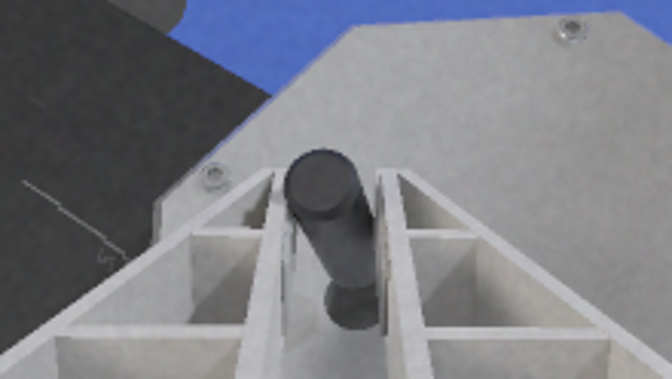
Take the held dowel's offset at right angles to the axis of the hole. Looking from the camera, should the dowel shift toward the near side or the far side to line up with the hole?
Near side

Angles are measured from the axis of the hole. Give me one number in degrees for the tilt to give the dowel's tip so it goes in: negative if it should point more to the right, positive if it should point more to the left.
+5°

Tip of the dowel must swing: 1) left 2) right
1

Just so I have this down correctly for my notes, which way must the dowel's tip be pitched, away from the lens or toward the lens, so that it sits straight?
Toward
